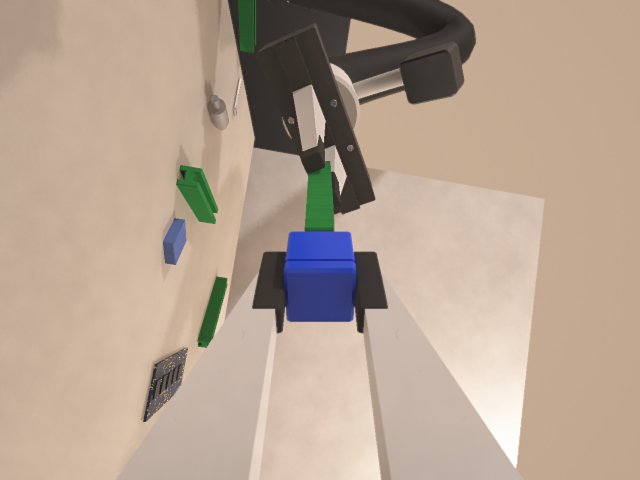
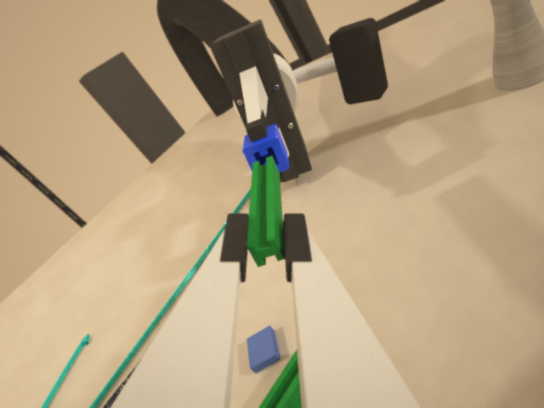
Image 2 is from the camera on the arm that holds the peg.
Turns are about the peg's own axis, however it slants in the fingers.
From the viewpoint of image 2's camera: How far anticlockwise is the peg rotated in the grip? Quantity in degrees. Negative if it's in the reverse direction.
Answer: 22

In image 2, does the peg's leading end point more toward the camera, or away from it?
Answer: Away
